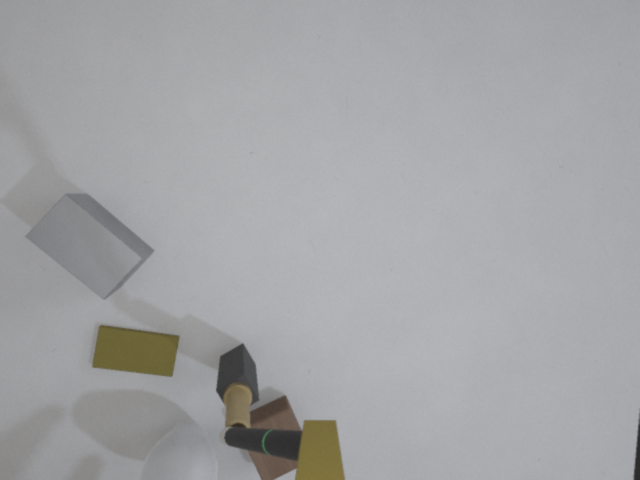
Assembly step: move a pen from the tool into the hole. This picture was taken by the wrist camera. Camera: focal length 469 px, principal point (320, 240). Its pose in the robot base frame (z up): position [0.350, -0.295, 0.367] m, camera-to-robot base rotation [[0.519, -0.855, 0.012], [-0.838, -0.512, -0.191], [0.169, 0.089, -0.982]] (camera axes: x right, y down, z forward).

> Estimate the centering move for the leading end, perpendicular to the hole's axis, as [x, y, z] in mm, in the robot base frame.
[3.0, -4.6, 0.0]

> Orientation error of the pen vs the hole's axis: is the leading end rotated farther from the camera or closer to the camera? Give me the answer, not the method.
farther

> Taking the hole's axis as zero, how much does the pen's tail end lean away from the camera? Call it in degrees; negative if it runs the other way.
-25

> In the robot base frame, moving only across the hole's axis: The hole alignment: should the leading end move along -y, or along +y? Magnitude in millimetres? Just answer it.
-y, 4.6 mm

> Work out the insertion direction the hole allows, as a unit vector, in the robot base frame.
[0.00, 0.00, -1.00]

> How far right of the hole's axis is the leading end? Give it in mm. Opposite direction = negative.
-5.5

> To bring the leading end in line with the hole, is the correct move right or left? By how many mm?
right, 5.5 mm

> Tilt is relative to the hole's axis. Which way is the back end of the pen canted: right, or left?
It's canted right.
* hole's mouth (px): (237, 432)
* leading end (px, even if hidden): (227, 436)
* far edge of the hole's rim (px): (237, 440)
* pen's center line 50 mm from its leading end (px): (250, 439)
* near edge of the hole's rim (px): (237, 423)
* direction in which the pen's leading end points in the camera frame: [-0.38, 0.33, 0.86]
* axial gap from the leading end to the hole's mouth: 2.9 mm
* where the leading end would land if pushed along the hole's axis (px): (227, 433)
